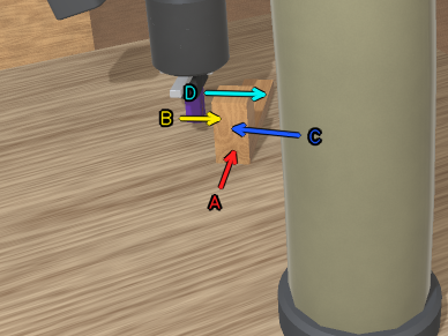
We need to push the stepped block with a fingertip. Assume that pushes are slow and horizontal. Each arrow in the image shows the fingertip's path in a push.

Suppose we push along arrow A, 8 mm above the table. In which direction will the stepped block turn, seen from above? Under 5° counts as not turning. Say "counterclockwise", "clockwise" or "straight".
straight
